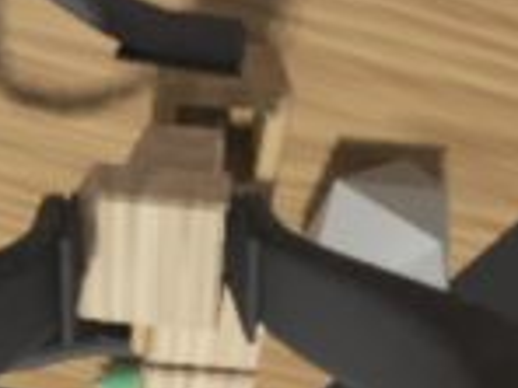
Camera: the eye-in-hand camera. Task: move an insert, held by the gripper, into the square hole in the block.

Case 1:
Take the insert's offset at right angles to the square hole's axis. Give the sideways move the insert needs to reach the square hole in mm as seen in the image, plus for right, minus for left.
+7 mm
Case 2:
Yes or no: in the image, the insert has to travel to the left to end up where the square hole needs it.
No
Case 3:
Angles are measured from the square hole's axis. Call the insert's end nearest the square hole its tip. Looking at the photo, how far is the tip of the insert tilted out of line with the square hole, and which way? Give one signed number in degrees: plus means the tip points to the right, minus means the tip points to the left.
8°
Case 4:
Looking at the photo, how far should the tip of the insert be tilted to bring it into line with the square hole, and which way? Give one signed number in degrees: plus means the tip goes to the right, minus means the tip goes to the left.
-8°
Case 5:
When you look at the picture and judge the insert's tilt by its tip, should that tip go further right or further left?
The tip should go further left.
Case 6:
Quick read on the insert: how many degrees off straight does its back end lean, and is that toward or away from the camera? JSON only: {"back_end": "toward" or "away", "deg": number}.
{"back_end": "toward", "deg": 13}
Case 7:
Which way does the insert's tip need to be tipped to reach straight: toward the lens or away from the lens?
Toward the lens, by 13°.
